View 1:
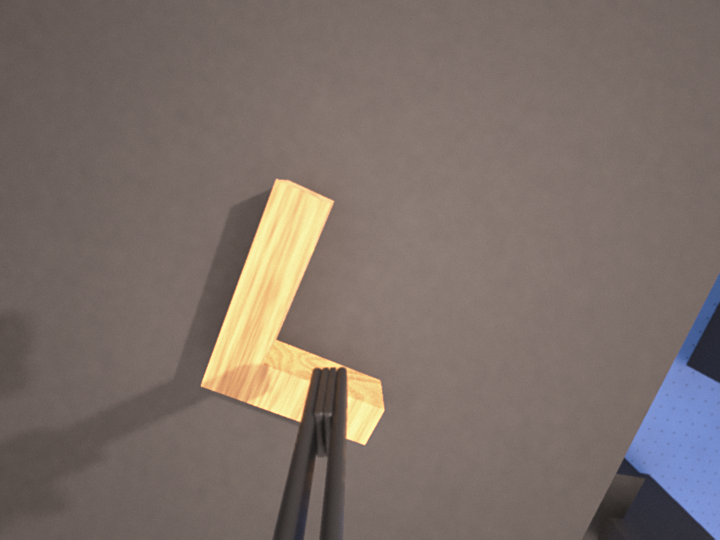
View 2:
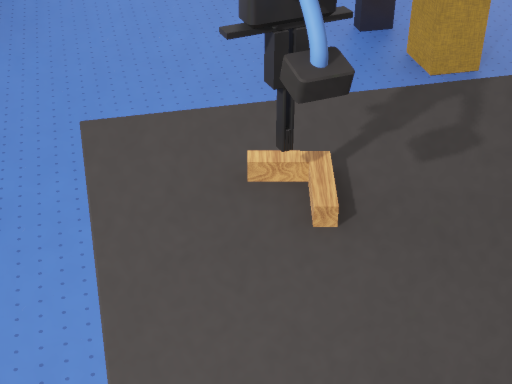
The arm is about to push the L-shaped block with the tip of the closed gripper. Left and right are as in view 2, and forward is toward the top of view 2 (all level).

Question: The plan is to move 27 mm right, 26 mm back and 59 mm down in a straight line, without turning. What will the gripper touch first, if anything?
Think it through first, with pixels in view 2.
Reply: Path of the gripper's tip: (284, 147) to (312, 216)
Height above the table: 51 mm to -8 mm
After 46 mm, a finger hits the L-shaped block at (312, 186).
Answer: The L-shaped block
